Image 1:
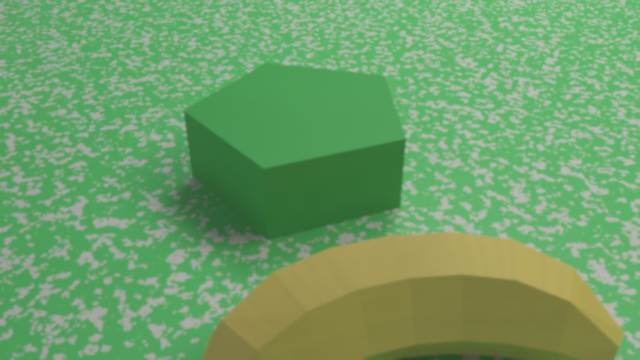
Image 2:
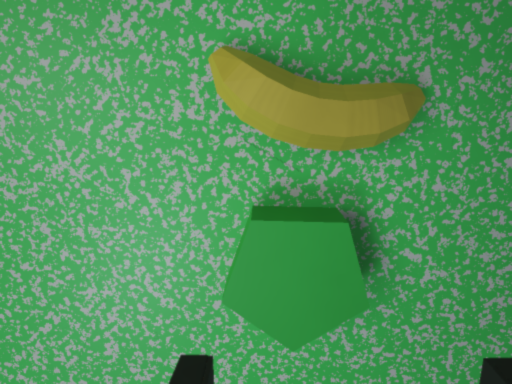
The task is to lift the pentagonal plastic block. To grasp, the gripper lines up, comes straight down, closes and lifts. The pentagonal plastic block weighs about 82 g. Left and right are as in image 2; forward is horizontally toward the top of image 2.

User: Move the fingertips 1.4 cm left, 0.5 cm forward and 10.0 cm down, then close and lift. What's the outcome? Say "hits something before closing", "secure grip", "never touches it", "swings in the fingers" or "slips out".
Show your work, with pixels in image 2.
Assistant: Open fingertips: (214, 225) and (338, 225)
Their height above the table: 0.9 cm
Way in: a finger hits the pentagonal plastic block at (346, 225).
Answer: hits something before closing

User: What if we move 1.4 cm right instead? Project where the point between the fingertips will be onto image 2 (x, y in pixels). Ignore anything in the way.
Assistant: (405, 379)

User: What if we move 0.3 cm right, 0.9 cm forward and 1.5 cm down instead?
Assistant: (345, 310)

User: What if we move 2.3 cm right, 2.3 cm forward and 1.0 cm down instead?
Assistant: (433, 274)

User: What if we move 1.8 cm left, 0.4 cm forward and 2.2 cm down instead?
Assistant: (268, 311)
